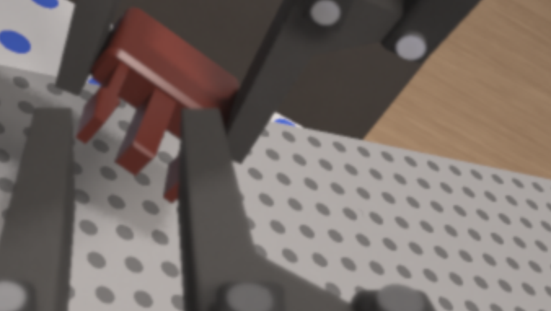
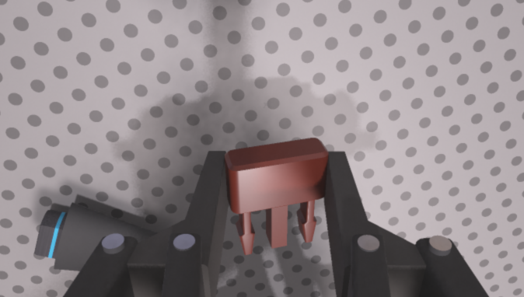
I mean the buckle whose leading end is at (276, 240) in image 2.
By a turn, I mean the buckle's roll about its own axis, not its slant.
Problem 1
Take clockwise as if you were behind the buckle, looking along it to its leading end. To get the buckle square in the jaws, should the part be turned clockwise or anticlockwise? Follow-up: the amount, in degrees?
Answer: 16° clockwise
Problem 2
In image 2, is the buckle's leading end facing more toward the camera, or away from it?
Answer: Away
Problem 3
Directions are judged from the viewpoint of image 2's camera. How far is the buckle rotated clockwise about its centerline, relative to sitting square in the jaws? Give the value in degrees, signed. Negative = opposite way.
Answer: -16
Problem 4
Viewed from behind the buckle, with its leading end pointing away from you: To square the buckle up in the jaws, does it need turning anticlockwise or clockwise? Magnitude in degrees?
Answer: 16° clockwise
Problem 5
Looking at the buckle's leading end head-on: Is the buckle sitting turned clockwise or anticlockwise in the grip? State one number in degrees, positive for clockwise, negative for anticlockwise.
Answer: +16
